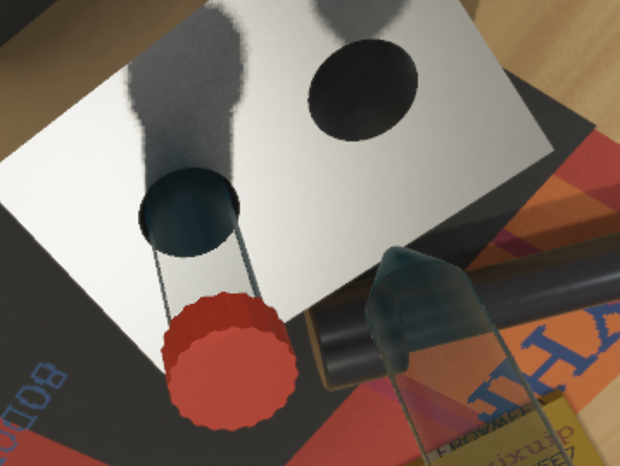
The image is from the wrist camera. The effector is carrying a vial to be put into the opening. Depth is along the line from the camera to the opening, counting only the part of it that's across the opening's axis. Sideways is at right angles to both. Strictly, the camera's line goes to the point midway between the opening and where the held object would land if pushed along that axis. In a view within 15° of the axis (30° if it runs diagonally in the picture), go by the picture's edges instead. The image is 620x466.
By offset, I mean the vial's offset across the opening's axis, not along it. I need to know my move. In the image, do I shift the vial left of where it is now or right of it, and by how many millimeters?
Right of it, 4.5 mm

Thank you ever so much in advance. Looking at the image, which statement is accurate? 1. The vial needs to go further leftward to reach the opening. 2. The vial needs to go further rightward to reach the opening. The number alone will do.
2

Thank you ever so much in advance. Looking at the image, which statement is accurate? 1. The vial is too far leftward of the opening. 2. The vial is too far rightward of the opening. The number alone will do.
1

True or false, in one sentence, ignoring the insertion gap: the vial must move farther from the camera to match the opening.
False, it must not move farther from the camera.
